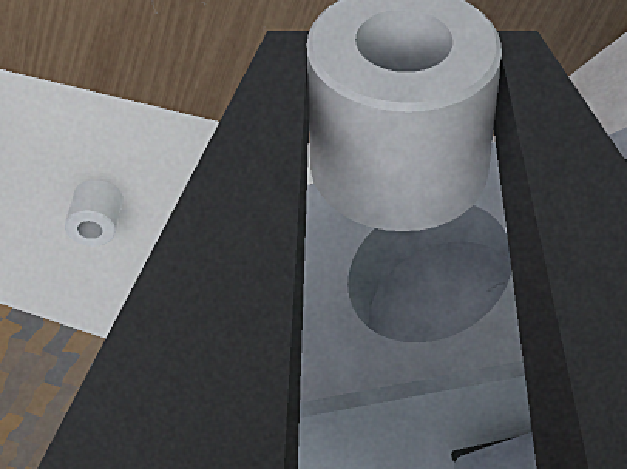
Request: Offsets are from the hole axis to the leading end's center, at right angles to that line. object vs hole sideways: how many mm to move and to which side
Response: 2.1 mm, left

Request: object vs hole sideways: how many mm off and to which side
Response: 2.1 mm, right

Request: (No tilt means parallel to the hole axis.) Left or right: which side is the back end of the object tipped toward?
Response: Right
